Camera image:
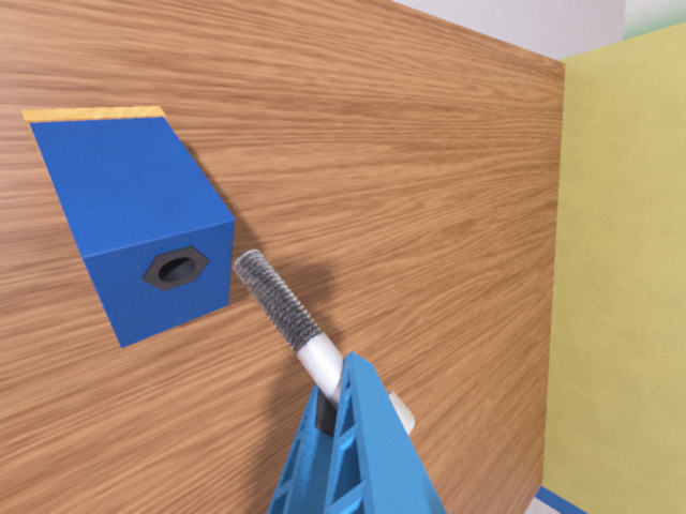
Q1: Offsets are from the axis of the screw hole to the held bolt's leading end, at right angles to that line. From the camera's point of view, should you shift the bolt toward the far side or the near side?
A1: The near side
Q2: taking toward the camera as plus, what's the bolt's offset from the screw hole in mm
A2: -2.0 mm
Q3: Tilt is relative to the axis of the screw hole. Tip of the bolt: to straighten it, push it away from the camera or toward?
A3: Away
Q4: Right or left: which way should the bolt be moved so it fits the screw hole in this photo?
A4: left
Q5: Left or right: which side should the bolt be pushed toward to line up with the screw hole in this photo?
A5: left
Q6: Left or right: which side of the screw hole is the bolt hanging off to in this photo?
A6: right
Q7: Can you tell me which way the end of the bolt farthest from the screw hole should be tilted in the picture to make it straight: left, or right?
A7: Left
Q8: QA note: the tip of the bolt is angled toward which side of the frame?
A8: Left
